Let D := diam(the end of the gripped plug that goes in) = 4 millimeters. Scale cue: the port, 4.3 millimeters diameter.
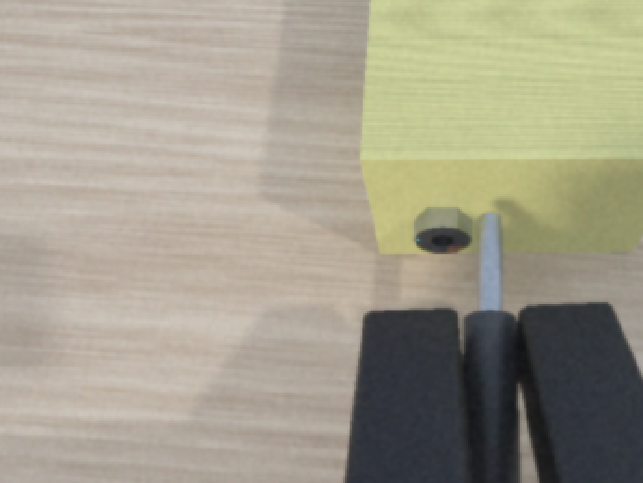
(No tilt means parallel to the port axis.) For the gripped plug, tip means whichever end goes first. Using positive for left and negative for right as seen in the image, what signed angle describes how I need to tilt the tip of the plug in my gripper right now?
2°

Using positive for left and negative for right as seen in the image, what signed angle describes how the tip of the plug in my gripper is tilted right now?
-2°

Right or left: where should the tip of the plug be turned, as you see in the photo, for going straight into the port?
left

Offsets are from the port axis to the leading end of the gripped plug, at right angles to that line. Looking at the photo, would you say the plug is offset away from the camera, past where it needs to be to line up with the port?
No

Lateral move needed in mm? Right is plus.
-8 mm

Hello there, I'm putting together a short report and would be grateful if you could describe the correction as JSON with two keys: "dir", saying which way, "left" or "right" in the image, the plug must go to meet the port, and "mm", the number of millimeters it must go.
{"dir": "left", "mm": 8}

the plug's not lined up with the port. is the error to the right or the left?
to the right
